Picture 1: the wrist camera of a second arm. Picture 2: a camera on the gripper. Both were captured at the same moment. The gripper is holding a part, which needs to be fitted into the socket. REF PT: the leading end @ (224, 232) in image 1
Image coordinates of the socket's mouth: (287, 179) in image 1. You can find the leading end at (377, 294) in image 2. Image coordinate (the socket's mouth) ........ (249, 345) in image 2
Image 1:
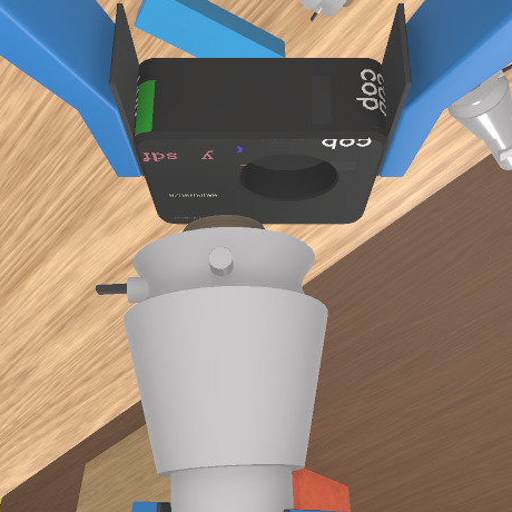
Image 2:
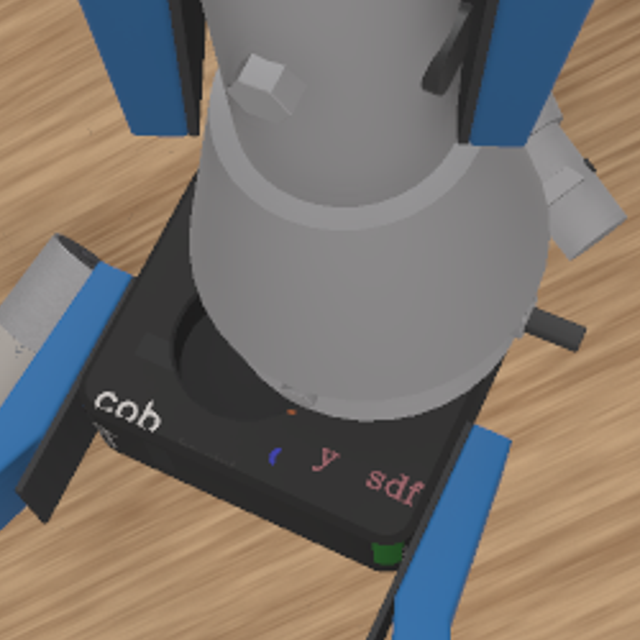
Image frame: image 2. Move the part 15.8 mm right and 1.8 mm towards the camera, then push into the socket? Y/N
No. That move goes the wrong way. Tilt the part's rear end 3° right, pivoting on its leading end. Shift the part 15.8 mm left and 1.8 mm towards the camera. Then push it straight in.
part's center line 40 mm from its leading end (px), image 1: (230, 441)
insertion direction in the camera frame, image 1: [0.00, -0.93, 0.37]
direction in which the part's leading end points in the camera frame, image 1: [-0.05, -0.92, 0.39]
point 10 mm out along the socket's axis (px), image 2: (242, 314)
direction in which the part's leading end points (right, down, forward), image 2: [0.10, 0.36, 0.93]
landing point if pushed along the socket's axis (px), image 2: (377, 315)
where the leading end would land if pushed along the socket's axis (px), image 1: (224, 202)
